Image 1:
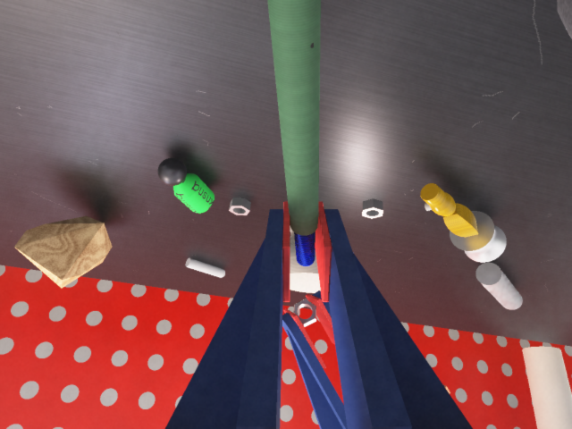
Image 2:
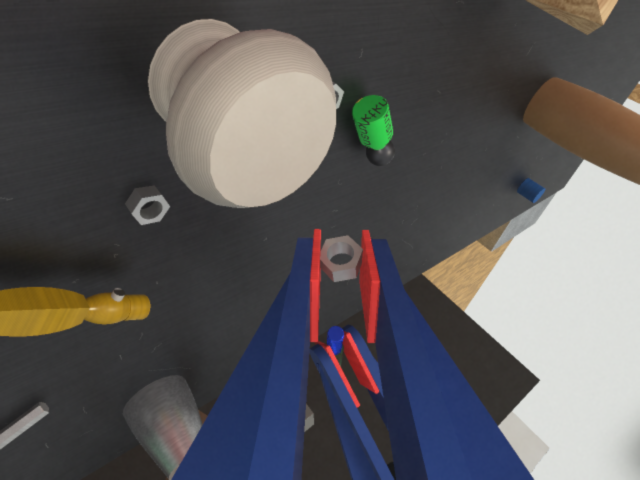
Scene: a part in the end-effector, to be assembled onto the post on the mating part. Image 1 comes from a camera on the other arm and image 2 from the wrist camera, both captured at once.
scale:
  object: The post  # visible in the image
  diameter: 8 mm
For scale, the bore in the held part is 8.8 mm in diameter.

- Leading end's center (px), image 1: (304, 311)
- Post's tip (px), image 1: (305, 258)
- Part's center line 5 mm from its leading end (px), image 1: (305, 313)
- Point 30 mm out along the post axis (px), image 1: (307, 288)
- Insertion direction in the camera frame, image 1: [-0.06, -0.58, -0.81]
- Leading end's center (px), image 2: (341, 264)
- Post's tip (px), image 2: (335, 333)
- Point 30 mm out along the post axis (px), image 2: (337, 312)
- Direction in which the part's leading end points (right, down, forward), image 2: [0.10, 0.58, 0.81]
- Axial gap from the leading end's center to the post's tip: 68 mm
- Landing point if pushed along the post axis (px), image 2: (335, 326)
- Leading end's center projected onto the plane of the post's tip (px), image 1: (301, 252)
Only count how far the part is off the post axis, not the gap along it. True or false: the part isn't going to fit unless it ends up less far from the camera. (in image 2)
True
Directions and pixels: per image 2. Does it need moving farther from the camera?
No.
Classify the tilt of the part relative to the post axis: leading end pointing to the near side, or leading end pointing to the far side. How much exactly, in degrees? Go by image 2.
Near side, 5 deg
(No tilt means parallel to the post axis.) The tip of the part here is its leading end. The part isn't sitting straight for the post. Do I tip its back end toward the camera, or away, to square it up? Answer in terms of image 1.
Toward
